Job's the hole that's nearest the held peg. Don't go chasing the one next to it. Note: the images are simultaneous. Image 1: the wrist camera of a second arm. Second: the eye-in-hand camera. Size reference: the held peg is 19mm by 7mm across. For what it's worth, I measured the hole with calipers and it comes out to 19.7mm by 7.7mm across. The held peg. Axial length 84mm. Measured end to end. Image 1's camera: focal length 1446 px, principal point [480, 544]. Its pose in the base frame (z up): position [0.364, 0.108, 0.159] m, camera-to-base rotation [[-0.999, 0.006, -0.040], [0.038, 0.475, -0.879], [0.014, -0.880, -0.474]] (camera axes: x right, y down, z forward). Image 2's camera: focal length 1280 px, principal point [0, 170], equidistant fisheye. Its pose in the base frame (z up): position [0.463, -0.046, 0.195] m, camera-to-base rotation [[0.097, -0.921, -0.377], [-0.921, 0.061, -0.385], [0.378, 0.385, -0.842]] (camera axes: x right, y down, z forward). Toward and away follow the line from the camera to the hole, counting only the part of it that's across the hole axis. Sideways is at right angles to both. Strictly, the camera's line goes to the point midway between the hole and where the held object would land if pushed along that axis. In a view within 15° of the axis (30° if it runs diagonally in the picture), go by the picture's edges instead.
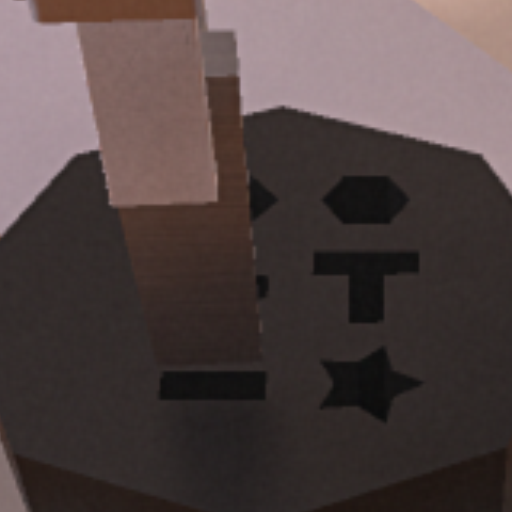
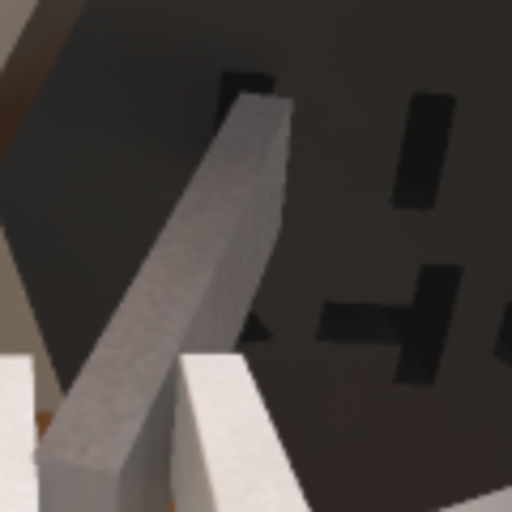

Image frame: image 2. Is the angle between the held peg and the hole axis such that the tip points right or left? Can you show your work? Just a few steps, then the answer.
Tip at [261, 161]
50 mm back along its center line: [173, 348]
If it were straight, that would be at [351, 351]
The difference has a component of 160.2 px left
At about 9.88 px/mm, that's 160.2 / 9.88 = 16.2 mm
Its back end leans asin(16.2 / 50) = 19° that way, so its tip points right
So: right

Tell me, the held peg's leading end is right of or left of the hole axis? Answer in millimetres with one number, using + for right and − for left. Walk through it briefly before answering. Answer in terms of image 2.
Tip at [261, 161], hole at [239, 138]
Gap along the axis ≈ 8.1 mm
Pushed straight in, it lands at [250, 139]
Its miss has a component of 9.7 px right
Scale that way ≈ 7.06 px/mm
Offset = 9.7 / 7.06 = 1.4 mm
So: 1.4

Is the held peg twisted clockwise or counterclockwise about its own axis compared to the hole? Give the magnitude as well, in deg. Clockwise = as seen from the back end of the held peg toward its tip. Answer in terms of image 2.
counterclockwise, 4°

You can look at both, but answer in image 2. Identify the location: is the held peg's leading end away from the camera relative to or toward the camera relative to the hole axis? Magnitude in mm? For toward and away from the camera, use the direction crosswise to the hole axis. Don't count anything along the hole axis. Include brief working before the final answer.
Image 2: tip at [261, 161], hole at [239, 138]
Image 1: tip at [209, 347], hole at [213, 385]
Let g be the gap along the axis, d the offset away from image 2's camera, and s the offset to the right in image 2
s ≈ 1.4 mm
In image 2 it looks 4.1 mm out along the axis: 0.4 g + 0.91 d - 0.01 s = 4.1
In image 1 it looks 7.0 mm out along the axis: 0.72 g + 0.27 d + 0.64 s = 7.0
Solving: g = 8.1 mm, d = 1.0 mm
So: away, 1.0 mm

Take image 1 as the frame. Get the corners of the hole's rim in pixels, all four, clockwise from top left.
[161, 371], [267, 370], [265, 399], [157, 400]

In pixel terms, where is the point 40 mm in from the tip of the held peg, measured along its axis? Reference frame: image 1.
[190, 232]

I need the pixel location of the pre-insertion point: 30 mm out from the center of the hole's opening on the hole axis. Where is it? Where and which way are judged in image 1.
[194, 259]

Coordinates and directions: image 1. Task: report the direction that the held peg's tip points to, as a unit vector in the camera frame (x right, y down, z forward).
[-0.10, 0.32, 0.94]

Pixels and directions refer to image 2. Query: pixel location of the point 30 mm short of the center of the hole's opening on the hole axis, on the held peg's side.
[281, 230]

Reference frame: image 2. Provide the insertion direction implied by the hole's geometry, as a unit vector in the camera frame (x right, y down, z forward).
[0.00, -0.39, 0.92]

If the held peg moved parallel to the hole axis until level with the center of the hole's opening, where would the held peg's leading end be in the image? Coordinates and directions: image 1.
[213, 379]

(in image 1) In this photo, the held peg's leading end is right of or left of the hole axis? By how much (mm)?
right, 0.3 mm

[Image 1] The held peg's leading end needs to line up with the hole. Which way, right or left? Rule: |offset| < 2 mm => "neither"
neither

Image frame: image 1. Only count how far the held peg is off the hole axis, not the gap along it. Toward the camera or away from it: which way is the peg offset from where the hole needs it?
Away

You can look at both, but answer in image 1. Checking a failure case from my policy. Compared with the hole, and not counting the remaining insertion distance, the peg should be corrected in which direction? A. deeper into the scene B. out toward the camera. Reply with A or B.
B
